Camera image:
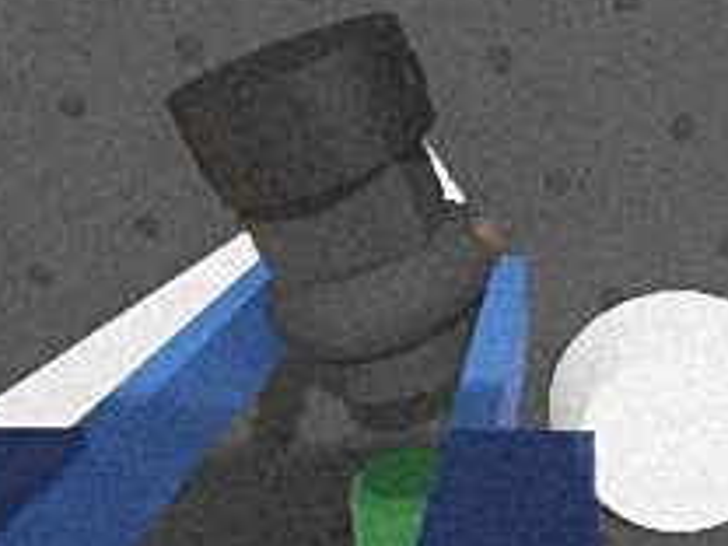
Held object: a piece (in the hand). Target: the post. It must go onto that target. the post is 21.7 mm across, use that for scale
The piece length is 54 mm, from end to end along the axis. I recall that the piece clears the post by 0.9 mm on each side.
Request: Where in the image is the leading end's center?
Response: (416, 349)
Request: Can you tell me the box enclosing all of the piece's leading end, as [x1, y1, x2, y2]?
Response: [332, 300, 500, 405]
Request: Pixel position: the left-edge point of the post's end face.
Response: (361, 477)
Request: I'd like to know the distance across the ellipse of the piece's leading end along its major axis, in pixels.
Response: 182 px
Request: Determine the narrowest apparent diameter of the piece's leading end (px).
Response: 81 px
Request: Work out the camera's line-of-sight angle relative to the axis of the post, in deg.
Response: 60 degrees
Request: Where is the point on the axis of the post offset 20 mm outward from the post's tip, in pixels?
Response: (405, 369)
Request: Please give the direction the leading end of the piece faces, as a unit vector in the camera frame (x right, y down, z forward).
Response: [0.30, 0.85, 0.44]
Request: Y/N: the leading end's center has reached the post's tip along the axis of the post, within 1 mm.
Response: No
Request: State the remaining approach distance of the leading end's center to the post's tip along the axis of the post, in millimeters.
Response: 21.7 mm
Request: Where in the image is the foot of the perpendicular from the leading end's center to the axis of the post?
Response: (404, 361)
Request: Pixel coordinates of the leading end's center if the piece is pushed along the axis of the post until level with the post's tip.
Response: (422, 457)
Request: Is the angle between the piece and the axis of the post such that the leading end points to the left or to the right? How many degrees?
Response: Right, 19 degrees
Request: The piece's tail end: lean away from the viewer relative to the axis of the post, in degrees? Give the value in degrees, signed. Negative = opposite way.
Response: -5
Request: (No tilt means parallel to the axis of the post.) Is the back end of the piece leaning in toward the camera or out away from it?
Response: toward
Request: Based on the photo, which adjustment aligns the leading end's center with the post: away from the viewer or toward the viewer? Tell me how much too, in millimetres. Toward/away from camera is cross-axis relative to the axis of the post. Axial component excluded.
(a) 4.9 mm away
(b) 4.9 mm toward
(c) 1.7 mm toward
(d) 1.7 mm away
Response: b
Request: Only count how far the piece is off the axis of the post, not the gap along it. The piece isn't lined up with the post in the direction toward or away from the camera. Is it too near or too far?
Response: Too far
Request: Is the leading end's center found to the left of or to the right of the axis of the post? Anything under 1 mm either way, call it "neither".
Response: Right
